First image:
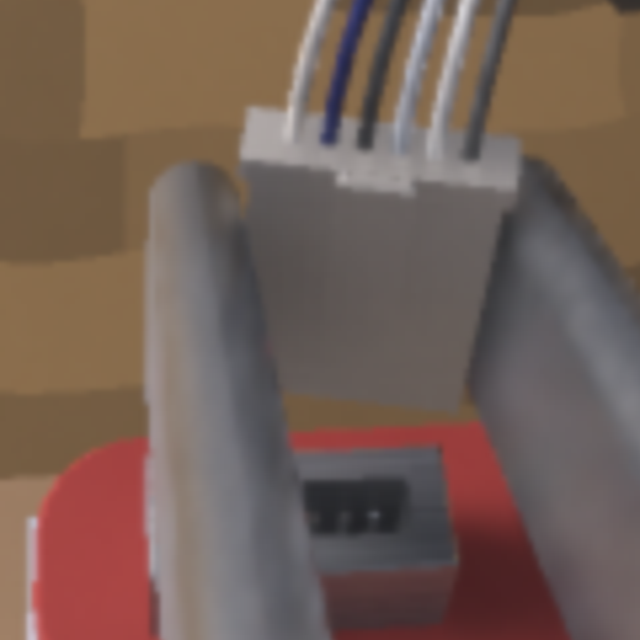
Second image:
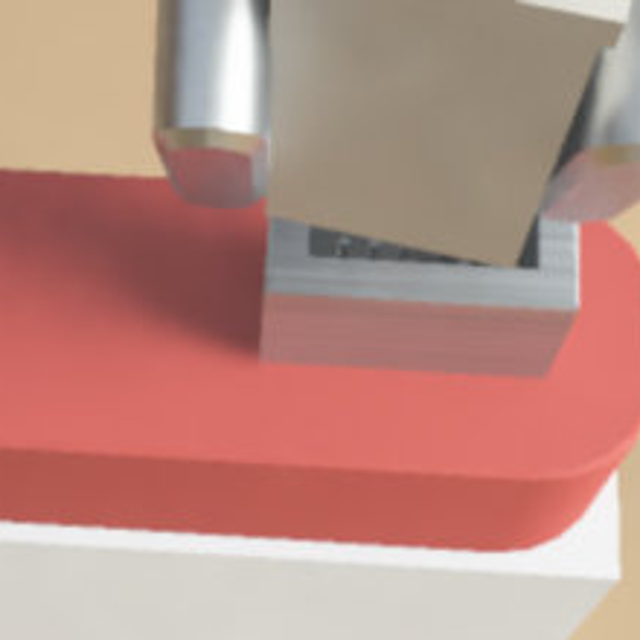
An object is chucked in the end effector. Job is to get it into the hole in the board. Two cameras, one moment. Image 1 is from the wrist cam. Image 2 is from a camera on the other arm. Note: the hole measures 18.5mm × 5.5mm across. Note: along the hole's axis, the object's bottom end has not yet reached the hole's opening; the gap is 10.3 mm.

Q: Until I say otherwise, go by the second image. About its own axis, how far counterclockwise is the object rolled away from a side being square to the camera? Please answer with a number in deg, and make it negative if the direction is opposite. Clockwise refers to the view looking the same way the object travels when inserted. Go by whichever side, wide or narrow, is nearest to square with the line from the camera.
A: -3
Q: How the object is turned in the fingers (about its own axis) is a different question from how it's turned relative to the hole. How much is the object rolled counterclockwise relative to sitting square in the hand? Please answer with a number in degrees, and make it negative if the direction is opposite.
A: -11
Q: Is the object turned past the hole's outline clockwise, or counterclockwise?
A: clockwise
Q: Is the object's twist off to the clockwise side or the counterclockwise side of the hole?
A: clockwise
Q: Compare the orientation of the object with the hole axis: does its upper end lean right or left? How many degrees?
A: 1° left
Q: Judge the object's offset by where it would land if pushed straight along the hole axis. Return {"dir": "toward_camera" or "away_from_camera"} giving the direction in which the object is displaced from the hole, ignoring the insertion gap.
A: {"dir": "toward_camera"}
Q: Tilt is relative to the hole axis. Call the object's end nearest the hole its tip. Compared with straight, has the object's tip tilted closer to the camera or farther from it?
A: Farther from the camera.
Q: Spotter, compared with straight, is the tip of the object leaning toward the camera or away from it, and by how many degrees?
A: Away from the camera, 5°
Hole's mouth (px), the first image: (300,509)
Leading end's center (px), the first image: (347,378)
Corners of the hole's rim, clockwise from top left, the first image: (187,485), (408,476), (415,531), (189,541)
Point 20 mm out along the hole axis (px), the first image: (318,370)
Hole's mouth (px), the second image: (423,233)
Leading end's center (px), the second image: (396,213)
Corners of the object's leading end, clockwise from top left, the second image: (282,157), (528,209), (512,271), (265,217)
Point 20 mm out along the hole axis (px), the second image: (473,45)
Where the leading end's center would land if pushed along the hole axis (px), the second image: (377,295)
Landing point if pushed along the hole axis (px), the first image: (337,447)
